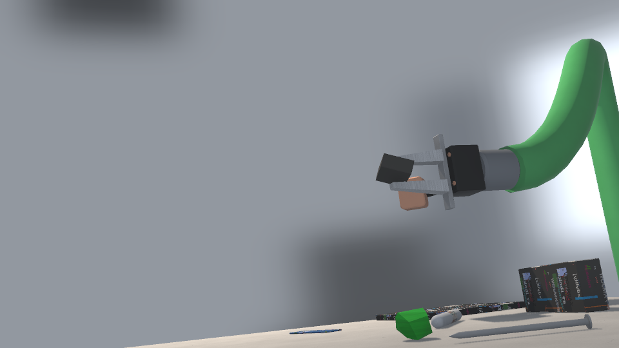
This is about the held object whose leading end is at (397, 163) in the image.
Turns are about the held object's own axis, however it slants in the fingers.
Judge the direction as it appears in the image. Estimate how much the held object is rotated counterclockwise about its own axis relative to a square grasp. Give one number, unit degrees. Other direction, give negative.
-21
